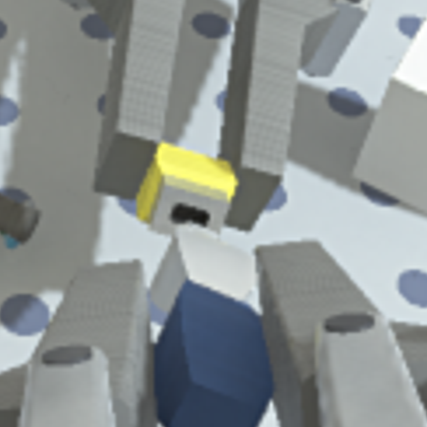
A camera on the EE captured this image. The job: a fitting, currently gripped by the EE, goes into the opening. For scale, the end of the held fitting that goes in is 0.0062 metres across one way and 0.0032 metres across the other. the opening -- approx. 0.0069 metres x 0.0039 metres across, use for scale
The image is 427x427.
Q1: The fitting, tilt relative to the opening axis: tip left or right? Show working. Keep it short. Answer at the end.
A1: Tip at [200, 235]
50 mm back along its center line: [212, 379]
If it were straight, that would be at [230, 370]
The difference has a component of 19.4 px left
At about 8.13 px/mm, that's 19.4 / 8.13 = 2.4 mm
Its tail end leans asin(2.4 / 50) = 3° that way, so its tip points right
Answer: right
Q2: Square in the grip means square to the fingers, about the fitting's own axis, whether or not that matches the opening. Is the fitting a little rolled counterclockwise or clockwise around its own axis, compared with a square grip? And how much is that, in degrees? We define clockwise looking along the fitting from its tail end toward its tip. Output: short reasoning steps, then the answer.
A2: Across its tip, its midline runs from [184, 228] to [215, 241]
Square in the fingers, that would run from [183, 236] to [217, 233]
So it's rolled about 31° clockwise
Answer: clockwise, 31°
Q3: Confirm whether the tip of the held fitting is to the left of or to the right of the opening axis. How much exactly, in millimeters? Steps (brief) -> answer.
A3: Tip at [200, 235], opening at [189, 217]
Gap along the axis ≈ 15.3 mm
Pushed straight in, it lands at [193, 205]
Its miss has a component of 5.9 px right
Scale that way ≈ 5.74 px/mm
Offset = 5.9 / 5.74 = 1.0 mm
Answer: right, 1.0 mm
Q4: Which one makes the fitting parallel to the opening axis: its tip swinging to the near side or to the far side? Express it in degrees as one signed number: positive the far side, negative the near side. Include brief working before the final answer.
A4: If it were straight, the fitting would be seen about 20° from end-on
It's seen about 21° from end-on
Its tail end leans 21 - 20 = 1° to the far side, so its tip points to the near side
Answer: 1
